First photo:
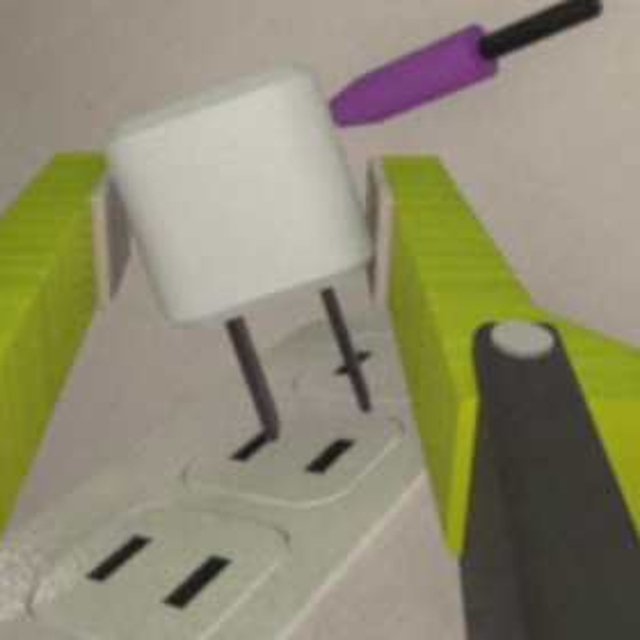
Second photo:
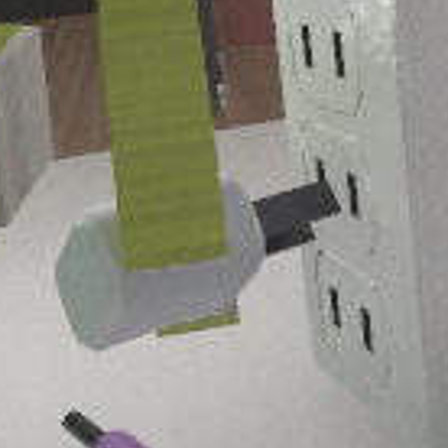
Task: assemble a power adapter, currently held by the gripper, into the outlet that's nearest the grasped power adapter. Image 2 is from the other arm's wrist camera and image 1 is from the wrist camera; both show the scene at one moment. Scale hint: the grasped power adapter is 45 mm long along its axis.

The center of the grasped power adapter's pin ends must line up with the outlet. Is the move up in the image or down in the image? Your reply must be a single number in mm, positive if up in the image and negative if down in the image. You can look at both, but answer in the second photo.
3

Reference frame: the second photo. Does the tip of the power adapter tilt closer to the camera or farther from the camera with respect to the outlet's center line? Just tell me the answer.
farther

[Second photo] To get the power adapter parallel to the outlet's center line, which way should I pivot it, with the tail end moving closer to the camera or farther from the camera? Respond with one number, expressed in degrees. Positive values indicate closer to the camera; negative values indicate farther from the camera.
-6

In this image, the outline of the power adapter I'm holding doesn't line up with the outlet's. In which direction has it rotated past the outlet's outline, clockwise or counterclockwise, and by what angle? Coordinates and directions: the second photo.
Counterclockwise, 37°.

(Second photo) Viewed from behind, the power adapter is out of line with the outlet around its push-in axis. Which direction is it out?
Counterclockwise

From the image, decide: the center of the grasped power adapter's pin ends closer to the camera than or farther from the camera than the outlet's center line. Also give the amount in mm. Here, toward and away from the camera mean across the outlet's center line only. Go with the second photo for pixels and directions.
farther, 4 mm

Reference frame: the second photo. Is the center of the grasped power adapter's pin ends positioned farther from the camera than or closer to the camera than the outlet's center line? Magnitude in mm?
farther, 4 mm

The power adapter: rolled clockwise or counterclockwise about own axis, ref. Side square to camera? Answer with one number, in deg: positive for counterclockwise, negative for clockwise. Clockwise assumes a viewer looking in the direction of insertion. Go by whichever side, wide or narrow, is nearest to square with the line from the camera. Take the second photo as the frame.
16

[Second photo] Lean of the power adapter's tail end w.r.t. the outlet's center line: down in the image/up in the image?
down

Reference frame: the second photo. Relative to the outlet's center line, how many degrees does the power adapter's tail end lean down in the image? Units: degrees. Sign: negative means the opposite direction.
3

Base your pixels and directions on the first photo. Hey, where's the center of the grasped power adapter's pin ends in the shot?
[320, 418]

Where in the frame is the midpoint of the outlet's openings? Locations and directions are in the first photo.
[291, 450]

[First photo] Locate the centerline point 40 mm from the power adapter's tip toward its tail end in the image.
[218, 131]

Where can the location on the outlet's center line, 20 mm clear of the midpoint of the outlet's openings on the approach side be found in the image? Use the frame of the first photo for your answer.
[251, 307]

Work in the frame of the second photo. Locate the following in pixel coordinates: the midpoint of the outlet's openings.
[336, 187]

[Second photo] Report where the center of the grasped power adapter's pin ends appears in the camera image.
[321, 210]

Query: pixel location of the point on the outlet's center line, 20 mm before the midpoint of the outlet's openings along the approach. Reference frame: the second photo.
[231, 214]

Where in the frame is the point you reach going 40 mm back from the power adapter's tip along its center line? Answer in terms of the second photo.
[109, 276]

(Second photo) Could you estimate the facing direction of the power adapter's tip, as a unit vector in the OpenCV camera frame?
[0.81, -0.19, 0.55]

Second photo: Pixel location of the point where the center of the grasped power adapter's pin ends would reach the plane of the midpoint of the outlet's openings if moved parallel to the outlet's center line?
[333, 207]

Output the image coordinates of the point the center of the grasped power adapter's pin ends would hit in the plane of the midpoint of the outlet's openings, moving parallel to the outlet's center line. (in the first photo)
[324, 435]
